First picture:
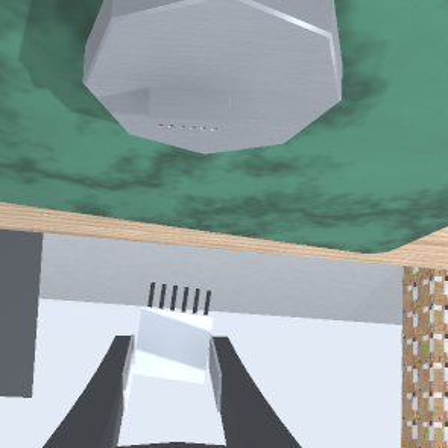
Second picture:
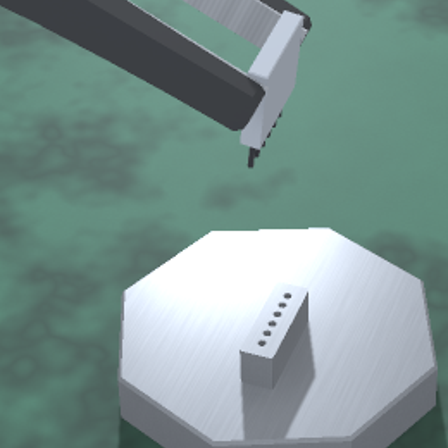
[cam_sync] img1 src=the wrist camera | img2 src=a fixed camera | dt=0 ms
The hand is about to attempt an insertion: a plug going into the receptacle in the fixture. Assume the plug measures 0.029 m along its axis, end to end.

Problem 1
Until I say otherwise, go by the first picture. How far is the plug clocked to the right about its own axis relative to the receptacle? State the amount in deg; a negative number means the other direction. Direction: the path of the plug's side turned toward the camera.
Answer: 0
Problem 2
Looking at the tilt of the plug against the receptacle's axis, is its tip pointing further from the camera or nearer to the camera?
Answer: nearer
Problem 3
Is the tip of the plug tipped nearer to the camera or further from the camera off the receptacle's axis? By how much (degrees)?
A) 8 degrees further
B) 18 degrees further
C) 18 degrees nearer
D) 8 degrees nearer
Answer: D
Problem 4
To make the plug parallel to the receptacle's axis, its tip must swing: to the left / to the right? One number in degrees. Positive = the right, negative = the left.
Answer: -6
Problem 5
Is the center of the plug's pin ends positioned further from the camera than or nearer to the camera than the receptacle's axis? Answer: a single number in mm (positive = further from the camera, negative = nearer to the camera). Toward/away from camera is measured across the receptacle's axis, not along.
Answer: -1.7
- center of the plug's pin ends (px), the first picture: (181, 286)
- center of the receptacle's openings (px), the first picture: (187, 127)
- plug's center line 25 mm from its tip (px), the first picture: (170, 366)
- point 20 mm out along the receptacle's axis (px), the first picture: (184, 187)
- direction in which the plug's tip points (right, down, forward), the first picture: [0.14, -0.99, -0.05]
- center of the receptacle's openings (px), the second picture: (274, 319)
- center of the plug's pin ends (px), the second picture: (264, 140)
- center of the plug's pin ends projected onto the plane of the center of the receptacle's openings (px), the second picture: (268, 316)
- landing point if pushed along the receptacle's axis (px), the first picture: (188, 124)
